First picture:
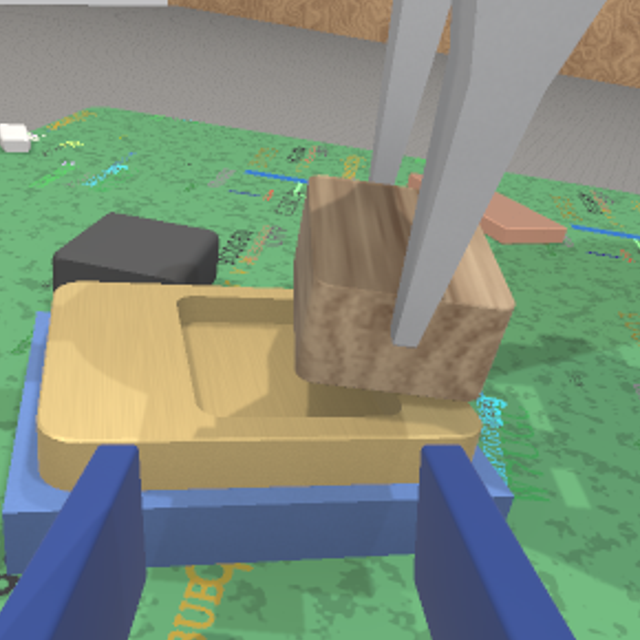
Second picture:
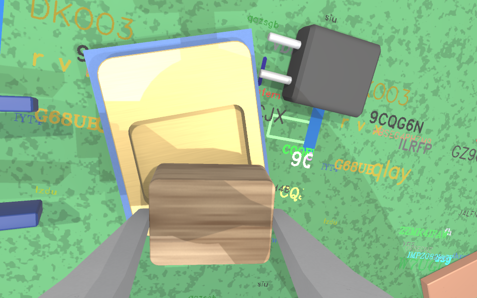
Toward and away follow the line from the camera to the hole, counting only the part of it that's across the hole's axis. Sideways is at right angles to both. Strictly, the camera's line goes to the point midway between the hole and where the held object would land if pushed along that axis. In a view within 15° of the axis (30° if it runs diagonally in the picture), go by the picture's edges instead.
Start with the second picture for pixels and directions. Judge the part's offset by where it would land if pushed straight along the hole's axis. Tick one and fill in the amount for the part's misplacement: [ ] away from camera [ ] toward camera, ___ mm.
Away from camera, 23.5 mm

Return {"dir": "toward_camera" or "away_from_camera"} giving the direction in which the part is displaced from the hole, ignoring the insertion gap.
{"dir": "away_from_camera"}

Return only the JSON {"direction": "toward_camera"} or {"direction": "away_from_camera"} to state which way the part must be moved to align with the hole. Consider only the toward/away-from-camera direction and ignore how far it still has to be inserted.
{"direction": "toward_camera"}

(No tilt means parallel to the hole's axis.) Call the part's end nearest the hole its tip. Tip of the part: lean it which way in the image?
Left

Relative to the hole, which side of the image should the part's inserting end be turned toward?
Left

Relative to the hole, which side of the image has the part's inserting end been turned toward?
Right

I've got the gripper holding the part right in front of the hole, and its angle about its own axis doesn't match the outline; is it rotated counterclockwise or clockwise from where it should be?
It's rotated 11° clockwise from where it should be.

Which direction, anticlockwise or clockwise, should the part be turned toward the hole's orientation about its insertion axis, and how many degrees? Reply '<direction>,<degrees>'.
anticlockwise,11

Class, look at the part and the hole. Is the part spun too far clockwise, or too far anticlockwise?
clockwise
